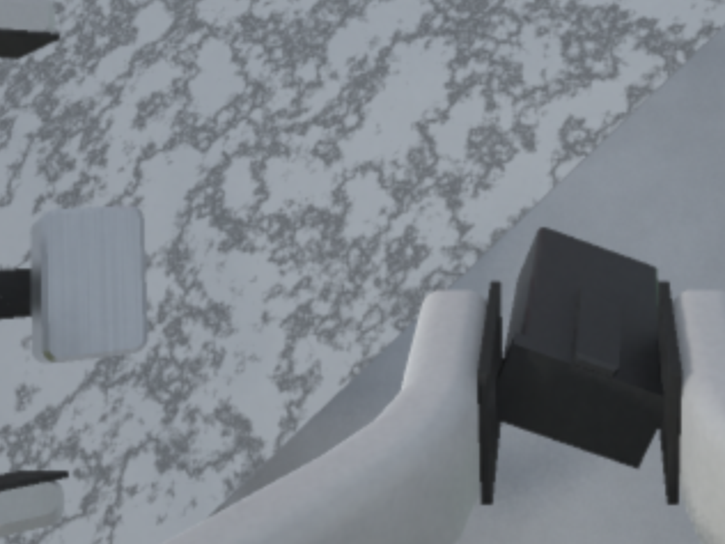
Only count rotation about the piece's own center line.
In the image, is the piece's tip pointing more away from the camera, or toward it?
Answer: Away
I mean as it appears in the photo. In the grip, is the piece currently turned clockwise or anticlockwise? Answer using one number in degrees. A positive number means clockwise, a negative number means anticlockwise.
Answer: 21
